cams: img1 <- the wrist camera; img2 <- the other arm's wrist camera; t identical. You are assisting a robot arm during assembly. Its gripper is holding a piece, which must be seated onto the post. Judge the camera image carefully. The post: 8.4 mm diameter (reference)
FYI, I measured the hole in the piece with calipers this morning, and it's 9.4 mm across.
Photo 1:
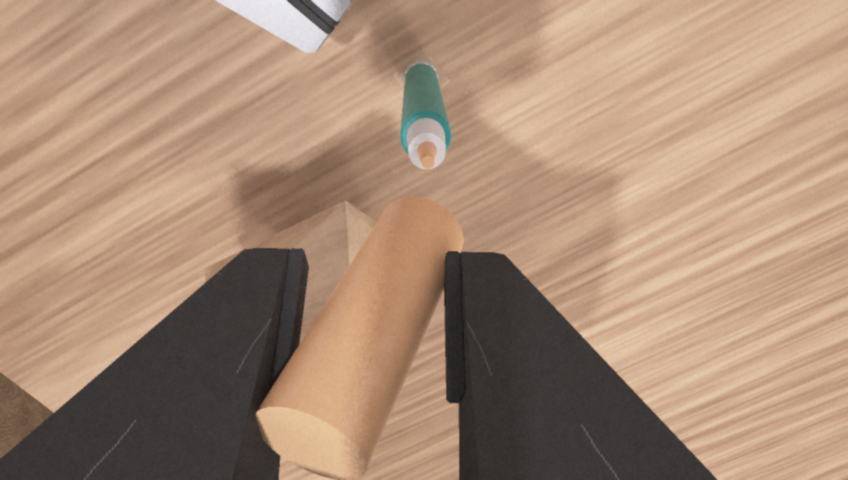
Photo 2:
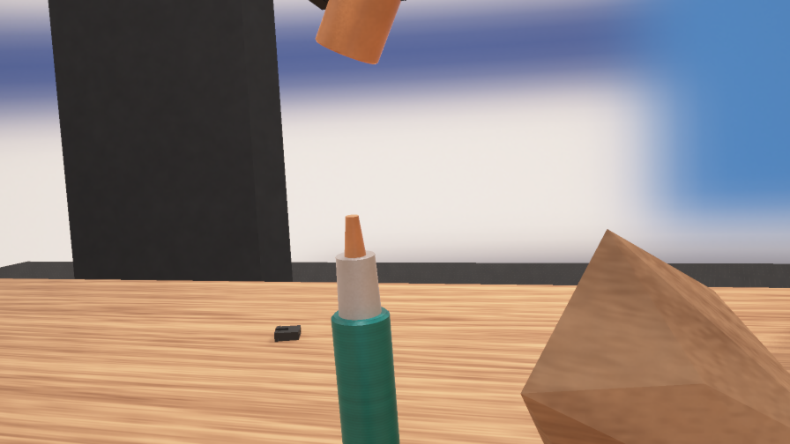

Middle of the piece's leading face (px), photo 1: [422, 230]
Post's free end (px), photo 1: [427, 162]
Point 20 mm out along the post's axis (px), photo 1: [430, 199]
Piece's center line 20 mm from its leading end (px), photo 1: [366, 337]
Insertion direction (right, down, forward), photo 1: [-0.02, -0.42, 0.91]
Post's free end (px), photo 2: [351, 215]
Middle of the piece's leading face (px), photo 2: [346, 52]
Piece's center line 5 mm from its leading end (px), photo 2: [355, 25]
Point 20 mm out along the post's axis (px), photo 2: [343, 110]
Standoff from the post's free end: 30.4 mm
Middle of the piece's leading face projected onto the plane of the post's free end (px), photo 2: [359, 216]
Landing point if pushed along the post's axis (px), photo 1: [420, 166]

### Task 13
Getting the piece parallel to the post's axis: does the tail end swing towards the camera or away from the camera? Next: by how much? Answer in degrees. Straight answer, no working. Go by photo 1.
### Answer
16° towards

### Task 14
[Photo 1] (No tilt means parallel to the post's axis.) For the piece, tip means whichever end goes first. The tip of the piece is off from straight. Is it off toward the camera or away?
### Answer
toward

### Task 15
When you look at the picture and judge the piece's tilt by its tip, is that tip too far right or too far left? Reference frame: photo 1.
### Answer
The tip is too far right.

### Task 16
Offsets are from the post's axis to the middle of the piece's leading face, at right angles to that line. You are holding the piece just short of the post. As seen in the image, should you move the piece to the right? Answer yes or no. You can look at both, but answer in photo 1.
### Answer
Yes

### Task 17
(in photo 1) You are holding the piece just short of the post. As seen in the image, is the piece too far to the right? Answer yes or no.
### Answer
No

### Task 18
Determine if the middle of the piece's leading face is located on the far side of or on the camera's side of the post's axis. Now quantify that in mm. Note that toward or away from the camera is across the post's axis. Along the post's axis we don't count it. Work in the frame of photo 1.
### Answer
0.7 mm to the far side

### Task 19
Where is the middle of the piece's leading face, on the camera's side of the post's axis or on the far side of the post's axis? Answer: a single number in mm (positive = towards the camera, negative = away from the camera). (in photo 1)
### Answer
-0.7
